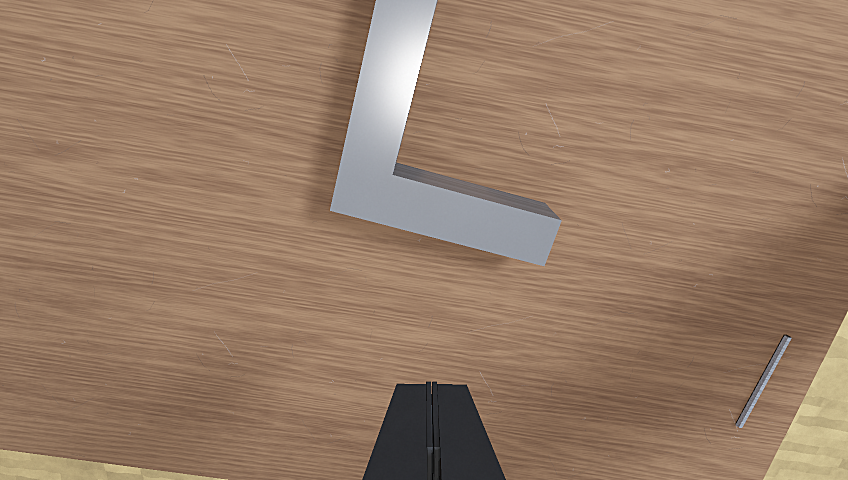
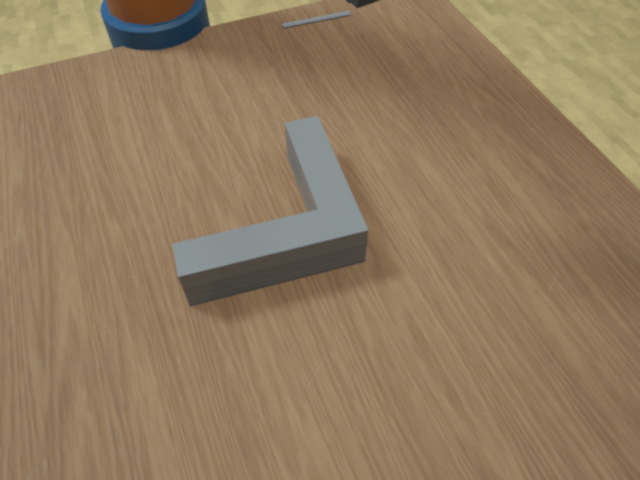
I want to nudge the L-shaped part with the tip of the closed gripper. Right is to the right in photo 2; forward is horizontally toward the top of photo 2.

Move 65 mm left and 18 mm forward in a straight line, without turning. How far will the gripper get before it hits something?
All the way
